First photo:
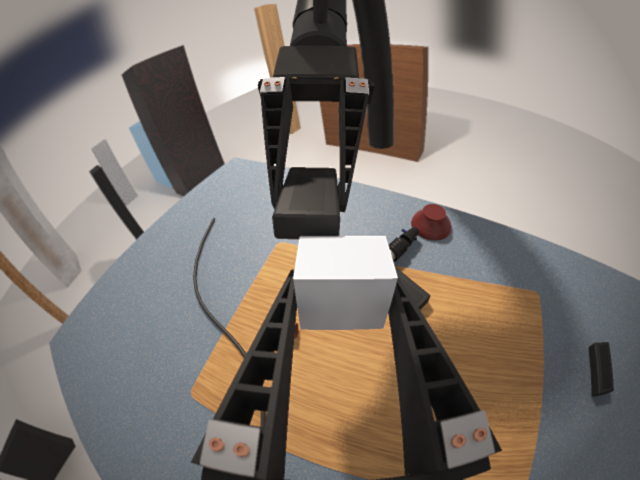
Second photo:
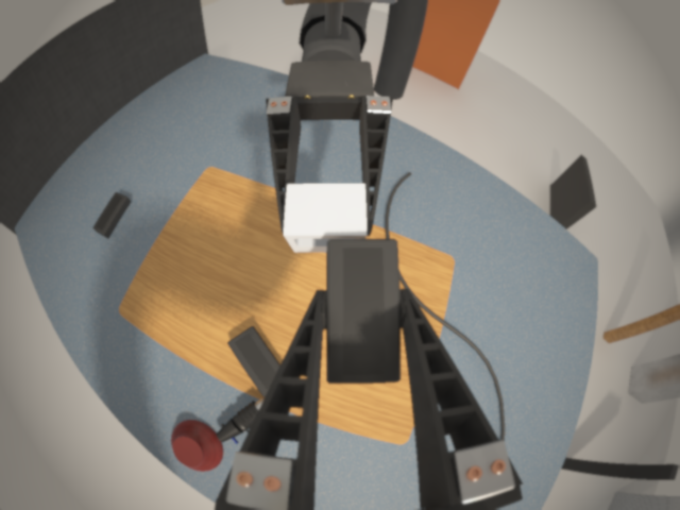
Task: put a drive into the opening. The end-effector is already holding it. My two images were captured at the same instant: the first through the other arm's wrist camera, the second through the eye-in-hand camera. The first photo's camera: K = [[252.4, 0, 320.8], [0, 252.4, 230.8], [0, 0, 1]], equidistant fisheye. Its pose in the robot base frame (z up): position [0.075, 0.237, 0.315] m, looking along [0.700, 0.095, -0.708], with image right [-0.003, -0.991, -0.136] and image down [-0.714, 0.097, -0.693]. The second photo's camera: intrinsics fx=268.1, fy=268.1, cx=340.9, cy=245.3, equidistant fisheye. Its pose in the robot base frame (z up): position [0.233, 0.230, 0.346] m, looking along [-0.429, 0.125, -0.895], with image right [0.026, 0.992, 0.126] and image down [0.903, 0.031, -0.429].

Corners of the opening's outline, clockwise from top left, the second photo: (293, 238), (358, 238), (356, 246), (297, 246)
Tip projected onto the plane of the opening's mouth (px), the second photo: (361, 234)
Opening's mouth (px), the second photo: (326, 242)
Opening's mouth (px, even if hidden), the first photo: (341, 257)
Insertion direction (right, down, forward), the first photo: [-0.02, 0.57, -0.82]
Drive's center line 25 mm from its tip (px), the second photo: (362, 289)
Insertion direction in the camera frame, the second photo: [0.00, -0.97, 0.26]
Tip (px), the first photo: (305, 228)
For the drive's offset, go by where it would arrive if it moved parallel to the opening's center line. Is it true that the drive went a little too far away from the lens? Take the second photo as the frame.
No
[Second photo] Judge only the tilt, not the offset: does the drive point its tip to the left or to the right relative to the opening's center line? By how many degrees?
0.0°
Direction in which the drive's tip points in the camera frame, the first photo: [-0.02, 0.57, -0.82]
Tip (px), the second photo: (361, 242)
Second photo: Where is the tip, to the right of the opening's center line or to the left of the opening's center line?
Right
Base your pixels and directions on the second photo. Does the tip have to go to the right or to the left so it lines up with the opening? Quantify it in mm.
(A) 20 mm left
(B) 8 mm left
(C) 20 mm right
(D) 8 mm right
A
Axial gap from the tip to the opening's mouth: 4 mm
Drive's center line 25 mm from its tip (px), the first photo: (308, 206)
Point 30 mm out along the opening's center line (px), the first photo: (339, 227)
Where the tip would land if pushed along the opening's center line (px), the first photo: (305, 233)
